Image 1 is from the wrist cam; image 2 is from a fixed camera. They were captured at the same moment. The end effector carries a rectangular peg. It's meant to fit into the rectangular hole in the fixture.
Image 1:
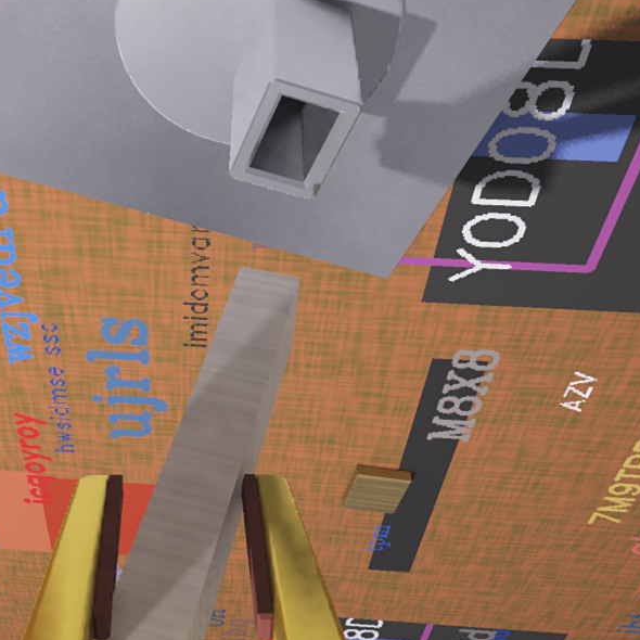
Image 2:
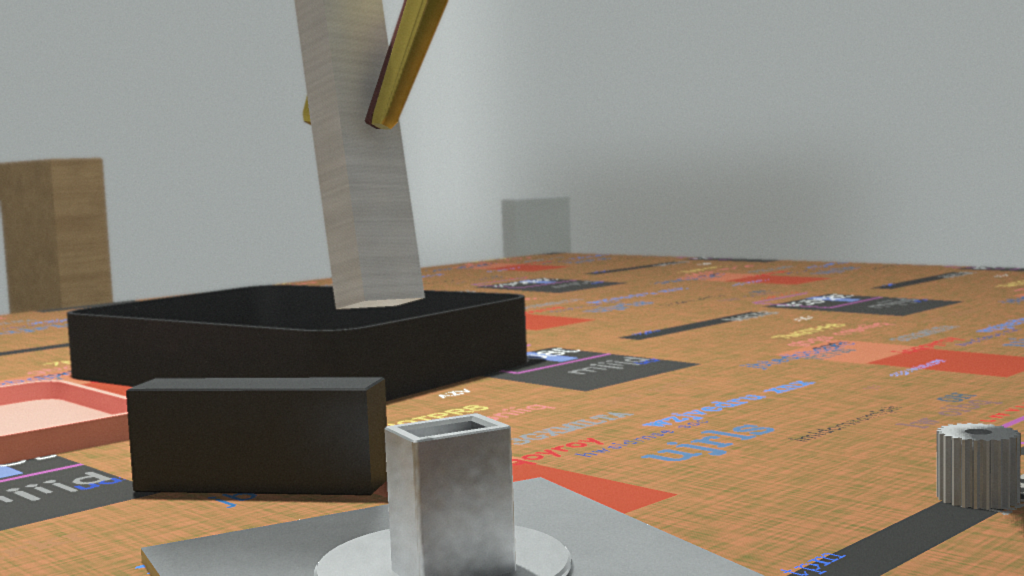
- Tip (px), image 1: (267, 306)
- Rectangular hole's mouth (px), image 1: (293, 143)
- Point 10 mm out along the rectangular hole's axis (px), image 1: (294, 176)
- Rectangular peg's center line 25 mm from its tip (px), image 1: (232, 409)
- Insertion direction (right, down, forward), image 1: [0.08, -0.72, 0.69]
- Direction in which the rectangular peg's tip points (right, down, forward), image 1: [0.30, -0.65, 0.70]
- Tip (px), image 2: (380, 303)
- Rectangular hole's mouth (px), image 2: (447, 426)
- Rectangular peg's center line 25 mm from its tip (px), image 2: (365, 191)
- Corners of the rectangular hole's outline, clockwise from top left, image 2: (401, 427), (471, 416), (492, 425), (421, 436)
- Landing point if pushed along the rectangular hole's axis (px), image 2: (387, 435)
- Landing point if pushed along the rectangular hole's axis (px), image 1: (267, 200)

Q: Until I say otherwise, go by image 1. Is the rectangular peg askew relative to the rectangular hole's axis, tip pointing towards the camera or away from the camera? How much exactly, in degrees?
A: 4.7° away

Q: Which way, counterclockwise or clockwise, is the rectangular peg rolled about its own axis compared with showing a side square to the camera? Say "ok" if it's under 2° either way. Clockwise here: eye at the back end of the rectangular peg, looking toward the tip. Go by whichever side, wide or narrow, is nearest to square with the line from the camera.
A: Counterclockwise

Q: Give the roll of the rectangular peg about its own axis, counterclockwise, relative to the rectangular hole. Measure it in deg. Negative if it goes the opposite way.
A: +17.6

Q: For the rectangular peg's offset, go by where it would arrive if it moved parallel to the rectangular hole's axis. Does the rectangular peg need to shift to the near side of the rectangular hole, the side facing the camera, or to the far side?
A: near

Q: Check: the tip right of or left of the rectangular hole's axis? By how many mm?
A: 5 mm left

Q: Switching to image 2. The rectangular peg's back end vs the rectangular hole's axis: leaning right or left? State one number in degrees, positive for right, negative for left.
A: -5.3
